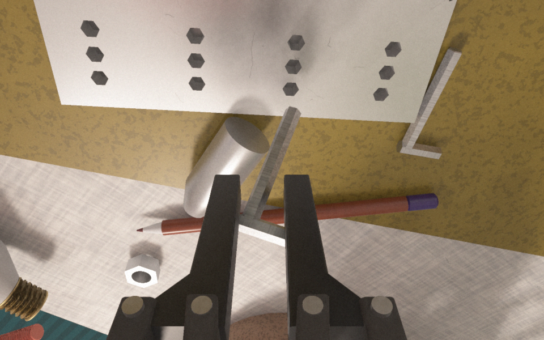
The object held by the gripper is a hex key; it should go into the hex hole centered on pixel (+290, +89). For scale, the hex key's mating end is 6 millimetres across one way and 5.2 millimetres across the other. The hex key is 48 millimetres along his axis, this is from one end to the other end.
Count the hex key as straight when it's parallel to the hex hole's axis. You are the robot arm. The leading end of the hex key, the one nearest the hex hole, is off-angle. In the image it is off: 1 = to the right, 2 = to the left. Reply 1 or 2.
1
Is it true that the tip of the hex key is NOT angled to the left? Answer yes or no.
yes
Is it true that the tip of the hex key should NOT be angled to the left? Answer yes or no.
no
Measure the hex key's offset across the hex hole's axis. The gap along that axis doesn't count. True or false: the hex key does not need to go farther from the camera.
True
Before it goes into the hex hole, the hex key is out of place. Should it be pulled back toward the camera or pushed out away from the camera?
Pulled back
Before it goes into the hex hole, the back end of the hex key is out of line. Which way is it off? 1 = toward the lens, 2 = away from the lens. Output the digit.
2
